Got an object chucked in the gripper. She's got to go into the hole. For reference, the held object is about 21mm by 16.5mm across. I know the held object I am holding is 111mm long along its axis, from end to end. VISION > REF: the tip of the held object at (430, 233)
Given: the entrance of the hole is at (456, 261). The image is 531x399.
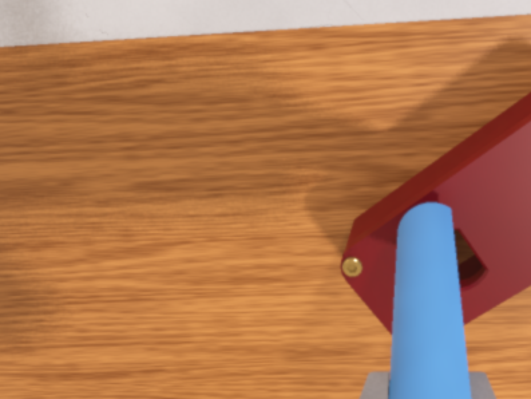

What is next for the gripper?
Swing the object's rear end 4° closer to the camera, pivoting on its tip. Turn it 36° counterclockwise, as seen from its rear end. Move the object 8 mm right and 13 mm farther from the camera. Then push it straight in.
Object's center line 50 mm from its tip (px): (434, 319)
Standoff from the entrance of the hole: 7 mm
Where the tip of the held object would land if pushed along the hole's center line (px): (431, 225)
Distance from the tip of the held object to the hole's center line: 15 mm
